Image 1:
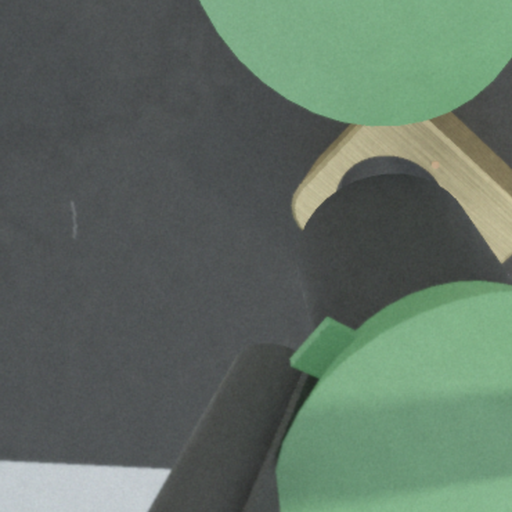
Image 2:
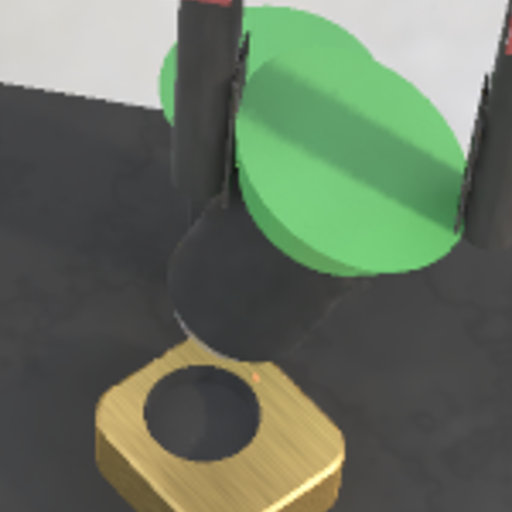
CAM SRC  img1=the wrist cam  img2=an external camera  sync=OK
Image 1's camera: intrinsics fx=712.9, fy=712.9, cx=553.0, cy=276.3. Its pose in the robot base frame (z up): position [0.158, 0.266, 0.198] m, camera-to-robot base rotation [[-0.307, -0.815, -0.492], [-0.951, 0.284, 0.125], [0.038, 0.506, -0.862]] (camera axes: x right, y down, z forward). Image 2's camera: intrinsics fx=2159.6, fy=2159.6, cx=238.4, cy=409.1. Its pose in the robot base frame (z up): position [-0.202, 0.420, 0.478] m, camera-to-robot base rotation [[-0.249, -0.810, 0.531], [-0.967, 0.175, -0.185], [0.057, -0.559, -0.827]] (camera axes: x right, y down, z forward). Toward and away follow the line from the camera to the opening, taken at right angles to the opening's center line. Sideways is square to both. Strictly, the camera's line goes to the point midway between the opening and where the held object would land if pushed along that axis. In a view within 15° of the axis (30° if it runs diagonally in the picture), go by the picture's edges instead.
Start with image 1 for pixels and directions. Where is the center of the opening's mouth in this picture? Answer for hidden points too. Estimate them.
(391, 207)
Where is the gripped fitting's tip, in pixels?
(380, 237)
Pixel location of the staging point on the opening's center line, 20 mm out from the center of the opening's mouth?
(378, 242)
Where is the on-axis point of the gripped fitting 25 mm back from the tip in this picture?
(407, 296)
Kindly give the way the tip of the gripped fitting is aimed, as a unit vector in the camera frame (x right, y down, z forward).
[-0.40, -0.51, 0.76]
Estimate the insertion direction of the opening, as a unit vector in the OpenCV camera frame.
[-0.04, -0.51, 0.86]
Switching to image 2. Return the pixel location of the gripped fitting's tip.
(226, 309)
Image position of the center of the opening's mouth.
(202, 412)
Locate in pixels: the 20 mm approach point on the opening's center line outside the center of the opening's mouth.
(205, 367)
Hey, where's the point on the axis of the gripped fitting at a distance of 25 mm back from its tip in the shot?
(269, 258)
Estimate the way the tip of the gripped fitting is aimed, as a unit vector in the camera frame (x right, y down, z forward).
[-0.41, 0.44, 0.80]
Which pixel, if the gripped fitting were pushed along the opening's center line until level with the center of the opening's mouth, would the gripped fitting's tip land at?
(219, 387)
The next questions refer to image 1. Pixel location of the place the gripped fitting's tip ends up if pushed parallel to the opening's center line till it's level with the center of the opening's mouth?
(402, 179)
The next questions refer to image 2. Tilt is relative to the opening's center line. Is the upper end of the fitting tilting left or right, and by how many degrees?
Right, 21 degrees
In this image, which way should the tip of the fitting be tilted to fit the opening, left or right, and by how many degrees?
Right, 21 degrees
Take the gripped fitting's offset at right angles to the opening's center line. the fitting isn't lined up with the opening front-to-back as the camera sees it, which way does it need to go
forward, toward the camera
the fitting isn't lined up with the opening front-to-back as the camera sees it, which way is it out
back, away from the camera
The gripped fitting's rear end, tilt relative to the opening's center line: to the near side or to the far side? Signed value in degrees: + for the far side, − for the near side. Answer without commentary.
-3
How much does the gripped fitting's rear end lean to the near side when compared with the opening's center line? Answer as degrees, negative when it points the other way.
+3
